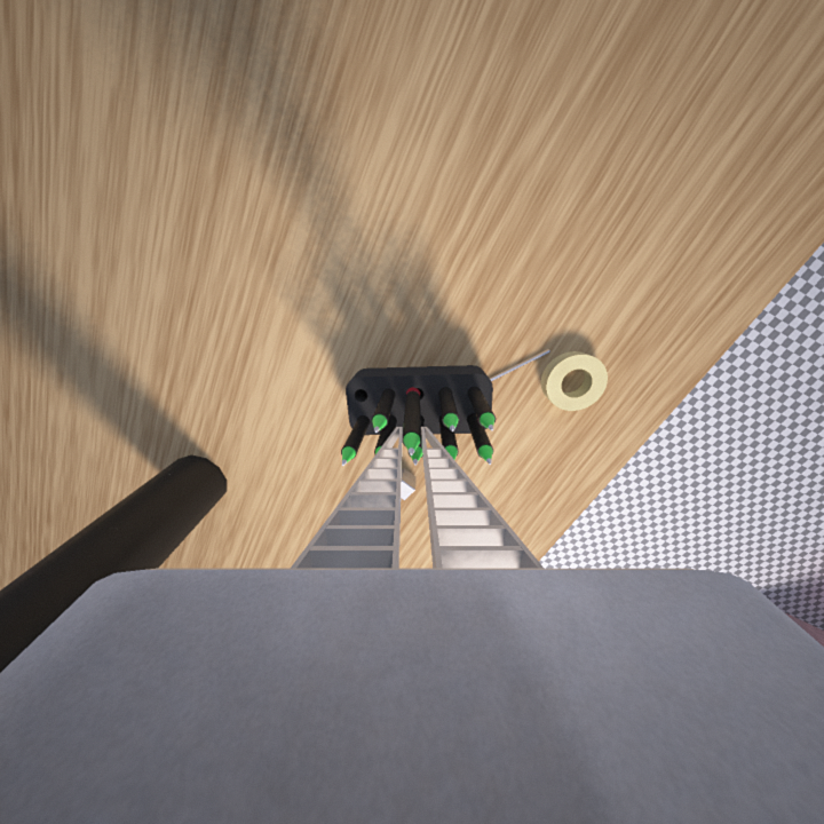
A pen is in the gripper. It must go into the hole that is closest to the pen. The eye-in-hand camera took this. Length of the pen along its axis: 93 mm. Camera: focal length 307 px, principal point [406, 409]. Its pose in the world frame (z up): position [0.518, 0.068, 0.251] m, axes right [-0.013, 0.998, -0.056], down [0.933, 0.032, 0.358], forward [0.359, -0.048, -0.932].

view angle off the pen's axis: 19°
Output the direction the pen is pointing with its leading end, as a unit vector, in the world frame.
[-0.01, -0.03, -1.00]
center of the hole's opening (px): [417, 394]
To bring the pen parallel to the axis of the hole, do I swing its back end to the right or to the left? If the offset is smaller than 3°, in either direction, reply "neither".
neither
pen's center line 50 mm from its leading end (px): [412, 419]
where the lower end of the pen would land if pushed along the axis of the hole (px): [413, 391]
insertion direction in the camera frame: [0.06, -0.36, 0.93]
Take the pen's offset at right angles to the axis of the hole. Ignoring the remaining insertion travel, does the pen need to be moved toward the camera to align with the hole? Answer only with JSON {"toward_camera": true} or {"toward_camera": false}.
{"toward_camera": false}
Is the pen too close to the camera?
Yes.
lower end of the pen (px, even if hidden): [413, 393]
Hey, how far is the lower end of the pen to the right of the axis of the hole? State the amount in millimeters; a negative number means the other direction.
-3.1
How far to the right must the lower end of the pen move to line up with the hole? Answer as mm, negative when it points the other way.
3.1
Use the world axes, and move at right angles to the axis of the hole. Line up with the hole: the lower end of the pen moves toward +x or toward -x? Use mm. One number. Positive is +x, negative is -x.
2.2
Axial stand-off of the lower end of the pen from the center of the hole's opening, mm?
Hard to tell from this far: roughly 0 to 13 mm. A closer look would settle it.
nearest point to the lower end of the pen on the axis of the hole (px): [416, 396]
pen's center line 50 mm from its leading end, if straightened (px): [410, 418]
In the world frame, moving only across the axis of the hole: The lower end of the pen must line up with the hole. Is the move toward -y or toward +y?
+y
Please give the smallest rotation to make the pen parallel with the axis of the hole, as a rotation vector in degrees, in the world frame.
[2, -1, 0]
